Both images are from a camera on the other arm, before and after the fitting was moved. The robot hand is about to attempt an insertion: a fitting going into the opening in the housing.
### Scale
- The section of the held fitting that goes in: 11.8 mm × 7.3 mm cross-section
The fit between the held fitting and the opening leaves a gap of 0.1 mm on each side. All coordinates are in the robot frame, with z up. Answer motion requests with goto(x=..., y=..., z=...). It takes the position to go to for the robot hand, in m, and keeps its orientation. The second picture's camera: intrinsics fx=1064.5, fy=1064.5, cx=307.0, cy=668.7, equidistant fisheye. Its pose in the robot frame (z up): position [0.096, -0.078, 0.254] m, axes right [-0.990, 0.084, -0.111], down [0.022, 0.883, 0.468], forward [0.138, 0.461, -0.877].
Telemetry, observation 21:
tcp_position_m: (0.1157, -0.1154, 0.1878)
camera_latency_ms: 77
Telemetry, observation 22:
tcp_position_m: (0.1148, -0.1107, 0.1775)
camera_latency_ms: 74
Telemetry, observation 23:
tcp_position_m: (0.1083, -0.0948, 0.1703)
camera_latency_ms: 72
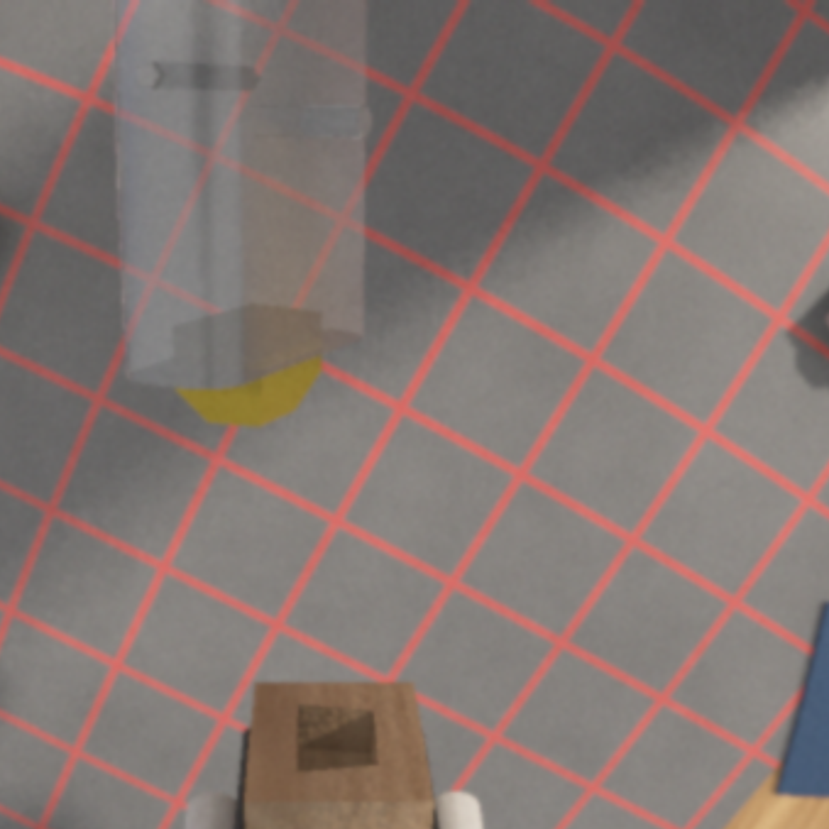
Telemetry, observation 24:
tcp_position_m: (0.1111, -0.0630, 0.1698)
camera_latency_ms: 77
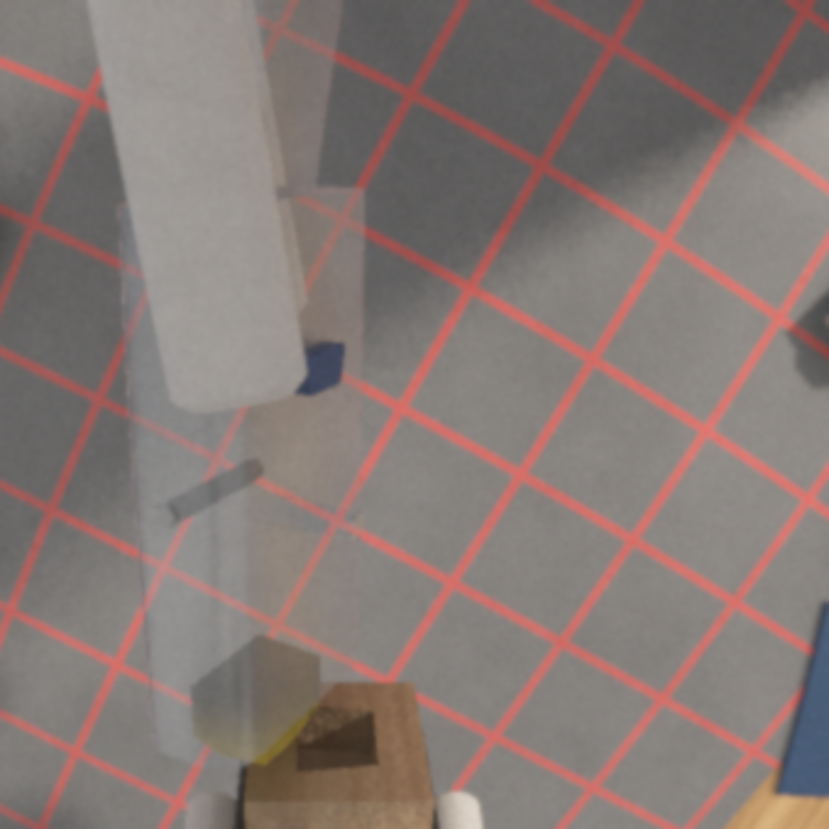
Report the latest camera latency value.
77 ms

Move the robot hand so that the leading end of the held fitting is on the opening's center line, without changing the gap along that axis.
goto(x=0.1042, y=-0.0624, z=0.1674)

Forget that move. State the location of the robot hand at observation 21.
(0.1157, -0.1154, 0.1878)
